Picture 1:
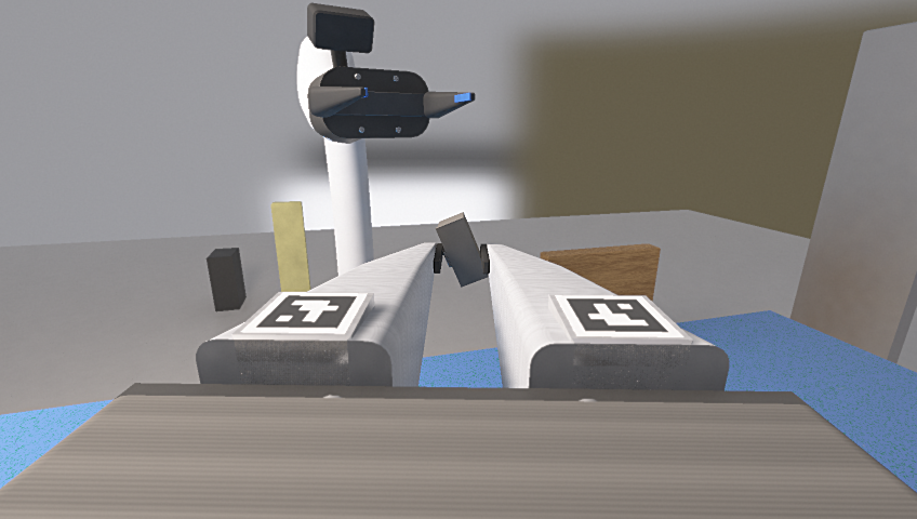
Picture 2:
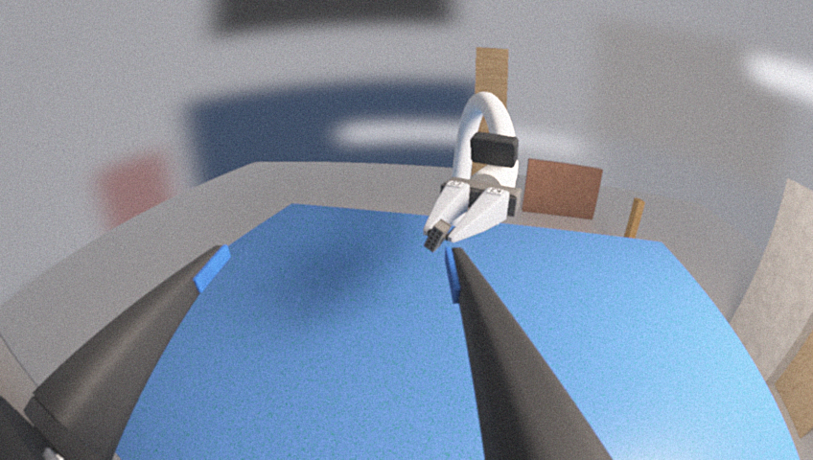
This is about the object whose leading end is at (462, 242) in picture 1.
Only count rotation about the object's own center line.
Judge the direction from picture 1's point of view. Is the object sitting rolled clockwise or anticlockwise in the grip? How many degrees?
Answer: Anticlockwise, 23 degrees
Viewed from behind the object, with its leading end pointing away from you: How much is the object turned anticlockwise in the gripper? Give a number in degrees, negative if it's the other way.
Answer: 23
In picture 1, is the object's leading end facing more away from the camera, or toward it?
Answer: Away
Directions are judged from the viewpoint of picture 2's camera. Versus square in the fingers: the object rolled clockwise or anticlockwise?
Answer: Clockwise
